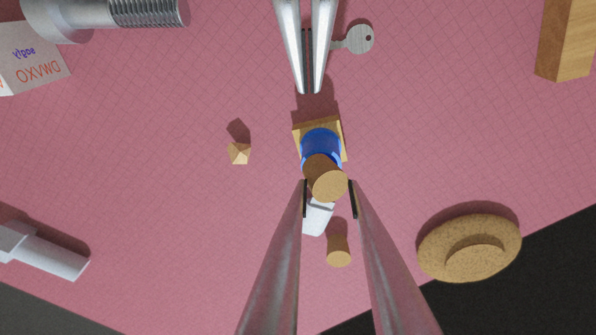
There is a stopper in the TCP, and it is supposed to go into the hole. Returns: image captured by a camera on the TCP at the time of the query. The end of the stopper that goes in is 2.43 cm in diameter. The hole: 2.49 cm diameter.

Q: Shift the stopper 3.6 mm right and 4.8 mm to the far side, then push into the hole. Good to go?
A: Not yet. Swing the stopper's back end 21° left, pivoting on its leading end. Then make that move, and guide it straight in.
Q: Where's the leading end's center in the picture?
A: [316, 166]
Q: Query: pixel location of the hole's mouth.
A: [321, 166]
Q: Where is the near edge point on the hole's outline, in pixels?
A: [320, 152]
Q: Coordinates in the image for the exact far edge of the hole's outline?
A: [321, 180]
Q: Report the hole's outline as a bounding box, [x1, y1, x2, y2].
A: [304, 152, 337, 179]
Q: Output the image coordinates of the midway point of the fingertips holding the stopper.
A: [327, 181]
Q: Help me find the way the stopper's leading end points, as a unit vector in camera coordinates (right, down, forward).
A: [-0.33, -0.51, 0.79]
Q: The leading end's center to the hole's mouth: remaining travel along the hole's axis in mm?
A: 7.8 mm
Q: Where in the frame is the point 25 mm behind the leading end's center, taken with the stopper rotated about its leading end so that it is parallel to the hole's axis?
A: [316, 187]
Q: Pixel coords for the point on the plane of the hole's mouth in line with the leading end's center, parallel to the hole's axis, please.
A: [316, 161]
